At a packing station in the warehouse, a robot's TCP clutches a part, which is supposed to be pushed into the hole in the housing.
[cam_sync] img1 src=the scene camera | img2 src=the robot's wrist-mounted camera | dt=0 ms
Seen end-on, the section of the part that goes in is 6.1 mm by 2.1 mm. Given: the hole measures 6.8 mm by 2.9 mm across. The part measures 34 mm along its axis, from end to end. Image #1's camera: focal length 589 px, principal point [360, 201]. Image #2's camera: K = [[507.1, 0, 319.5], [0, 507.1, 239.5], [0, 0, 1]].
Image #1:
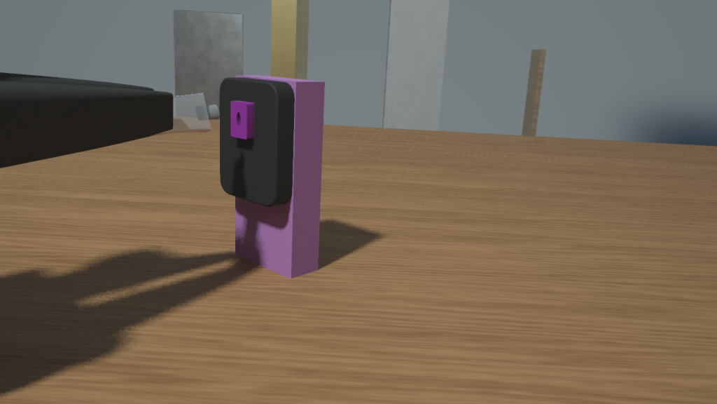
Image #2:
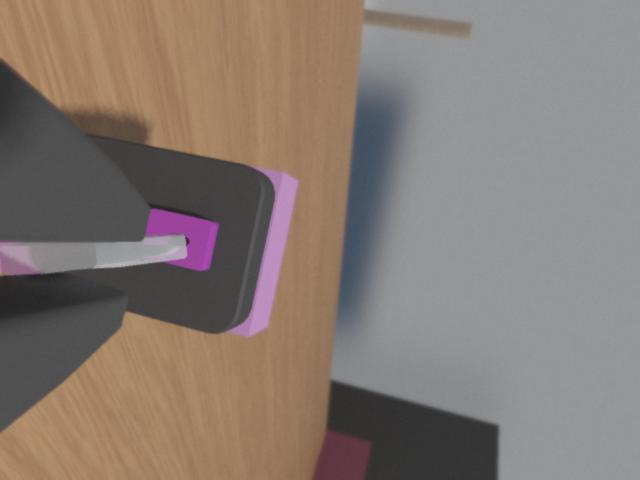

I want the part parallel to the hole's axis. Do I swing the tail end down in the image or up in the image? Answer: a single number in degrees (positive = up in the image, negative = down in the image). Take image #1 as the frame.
1

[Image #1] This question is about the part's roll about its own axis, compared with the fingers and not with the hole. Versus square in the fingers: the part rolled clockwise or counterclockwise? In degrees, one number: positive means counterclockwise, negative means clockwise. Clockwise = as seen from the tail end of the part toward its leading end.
22

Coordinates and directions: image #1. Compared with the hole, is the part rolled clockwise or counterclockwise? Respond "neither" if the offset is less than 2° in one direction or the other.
counterclockwise

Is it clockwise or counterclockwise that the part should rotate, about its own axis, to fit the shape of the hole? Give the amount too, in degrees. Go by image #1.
clockwise, 20°

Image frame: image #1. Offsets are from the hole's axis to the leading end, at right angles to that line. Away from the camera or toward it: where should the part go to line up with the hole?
Away from it

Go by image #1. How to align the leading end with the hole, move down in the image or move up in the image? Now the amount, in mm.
down, 3.8 mm
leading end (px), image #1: [217, 111]
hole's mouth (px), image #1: [238, 120]
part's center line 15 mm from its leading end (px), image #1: [186, 113]
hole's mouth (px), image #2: [176, 239]
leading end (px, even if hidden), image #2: [166, 249]
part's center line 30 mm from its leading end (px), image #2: [66, 255]
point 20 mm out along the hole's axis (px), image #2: [128, 237]
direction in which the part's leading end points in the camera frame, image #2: [0.20, -0.01, 0.98]
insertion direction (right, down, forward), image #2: [0.18, 0.01, 0.98]
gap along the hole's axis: 11.6 mm
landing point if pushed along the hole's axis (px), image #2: [190, 249]
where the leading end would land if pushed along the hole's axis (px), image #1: [240, 111]

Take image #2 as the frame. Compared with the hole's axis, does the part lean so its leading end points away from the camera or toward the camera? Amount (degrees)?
toward, 1°
